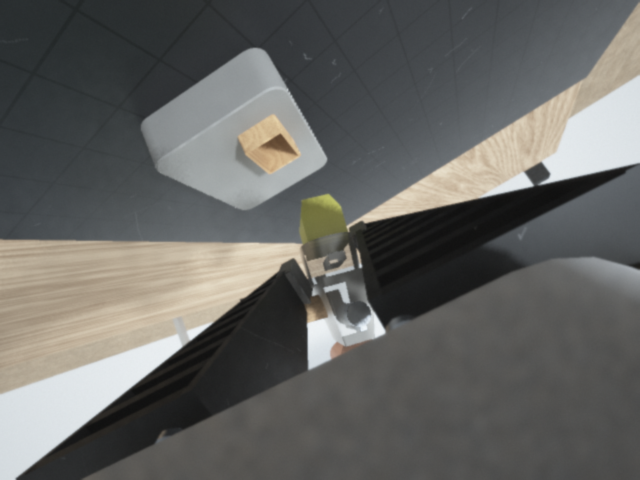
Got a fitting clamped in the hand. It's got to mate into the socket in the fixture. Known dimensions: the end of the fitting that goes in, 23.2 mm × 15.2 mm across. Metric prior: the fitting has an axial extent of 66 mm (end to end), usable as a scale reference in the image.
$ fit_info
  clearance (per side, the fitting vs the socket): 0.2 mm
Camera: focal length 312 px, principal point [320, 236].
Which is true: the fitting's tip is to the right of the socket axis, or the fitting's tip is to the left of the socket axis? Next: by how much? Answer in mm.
5.0 mm right
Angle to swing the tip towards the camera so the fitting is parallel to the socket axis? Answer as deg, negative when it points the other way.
-1
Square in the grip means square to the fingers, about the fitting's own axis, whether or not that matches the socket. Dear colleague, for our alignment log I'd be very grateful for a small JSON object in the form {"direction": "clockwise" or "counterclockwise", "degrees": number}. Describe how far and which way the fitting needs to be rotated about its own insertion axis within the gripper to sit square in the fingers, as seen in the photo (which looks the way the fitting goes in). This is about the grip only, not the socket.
{"direction": "counterclockwise", "degrees": 20}
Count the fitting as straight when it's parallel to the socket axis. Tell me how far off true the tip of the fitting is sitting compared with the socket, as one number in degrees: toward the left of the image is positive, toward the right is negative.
-11°
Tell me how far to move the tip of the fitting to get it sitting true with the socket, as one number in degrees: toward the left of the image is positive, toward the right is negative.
11°
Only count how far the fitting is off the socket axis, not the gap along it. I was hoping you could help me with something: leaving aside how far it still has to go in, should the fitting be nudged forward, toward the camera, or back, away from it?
back
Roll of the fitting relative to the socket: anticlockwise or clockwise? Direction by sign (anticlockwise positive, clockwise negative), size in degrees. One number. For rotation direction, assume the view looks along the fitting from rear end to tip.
-20
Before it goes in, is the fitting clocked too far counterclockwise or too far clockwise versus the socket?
clockwise
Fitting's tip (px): [313, 204]
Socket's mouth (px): [275, 154]
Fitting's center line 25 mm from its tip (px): [330, 263]
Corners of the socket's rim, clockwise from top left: [248, 153], [280, 133], [298, 155], [271, 172]
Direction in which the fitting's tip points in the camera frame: [-0.26, -0.94, 0.21]
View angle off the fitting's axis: 72 degrees
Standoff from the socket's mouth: 30.6 mm
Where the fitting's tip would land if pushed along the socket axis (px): [283, 144]
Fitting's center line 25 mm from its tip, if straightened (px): [341, 258]
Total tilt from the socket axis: 11 degrees
